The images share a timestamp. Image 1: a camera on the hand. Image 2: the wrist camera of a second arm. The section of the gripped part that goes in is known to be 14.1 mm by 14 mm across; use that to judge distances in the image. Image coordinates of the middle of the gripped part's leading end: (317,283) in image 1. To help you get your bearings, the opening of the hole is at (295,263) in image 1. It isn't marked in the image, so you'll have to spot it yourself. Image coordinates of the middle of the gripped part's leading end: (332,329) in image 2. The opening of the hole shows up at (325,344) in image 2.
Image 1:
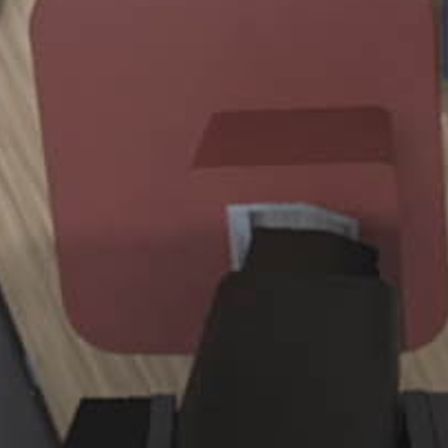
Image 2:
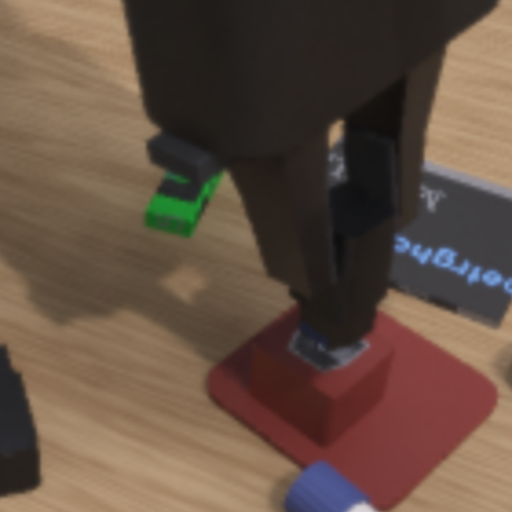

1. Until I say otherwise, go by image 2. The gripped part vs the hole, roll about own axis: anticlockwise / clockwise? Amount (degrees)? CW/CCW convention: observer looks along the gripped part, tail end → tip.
3° clockwise
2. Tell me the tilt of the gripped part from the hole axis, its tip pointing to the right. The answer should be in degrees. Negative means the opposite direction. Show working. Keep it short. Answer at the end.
Tip at (332,329)
30 mm back along its center line: (345,232)
If it were straight, that would be at (348,238)
The difference has a component of 4.3 px to the left
At about 4.51 px/mm, that's 4.3 / 4.51 = 1.0 mm
Its tail end leans asin(1.0 / 30) = 2° that way, so its tip points to the right
Answer: 2
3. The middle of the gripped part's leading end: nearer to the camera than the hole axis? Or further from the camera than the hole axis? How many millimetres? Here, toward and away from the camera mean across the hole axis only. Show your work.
Image 2: tip at (332,329), hole at (325,344)
Image 1: tip at (317,283), hole at (295,263)
Let g be the gap along the axis, d the offset away from image 2's camera, and s the offset to the right in image 2
s ≈ 1.0 mm
In image 2 it looks 3.8 mm out along the axis: 0.69 g + 0.72 d = 3.8
In image 1 it looks 2.7 mm across the axis (right is positive): -0.75 d - 0.66 s = 2.7
Solving: g = 10.2 mm, d = -4.5 mm
Answer: 4.5 mm nearer
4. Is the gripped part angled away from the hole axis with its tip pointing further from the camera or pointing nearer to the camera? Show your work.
If it were straight, the gripped part would be seen about 45° from end-on
It's seen about 49° from end-on
Its tail end leans 49 - 45 = 4° further from the camera, so its tip points nearer to the camera
Answer: Nearer
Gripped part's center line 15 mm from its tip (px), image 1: (304,371)
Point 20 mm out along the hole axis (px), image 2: (335,287)
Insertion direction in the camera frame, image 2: [0.03, 0.76, 0.65]
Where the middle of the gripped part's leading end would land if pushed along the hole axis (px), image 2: (326,357)
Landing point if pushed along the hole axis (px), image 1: (320,239)
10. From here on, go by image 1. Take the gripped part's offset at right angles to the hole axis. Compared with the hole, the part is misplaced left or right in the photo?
Right
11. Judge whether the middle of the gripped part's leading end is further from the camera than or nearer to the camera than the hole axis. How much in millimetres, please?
3.7 mm nearer
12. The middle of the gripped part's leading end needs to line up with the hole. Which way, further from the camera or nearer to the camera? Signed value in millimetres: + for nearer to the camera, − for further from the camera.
-3.7
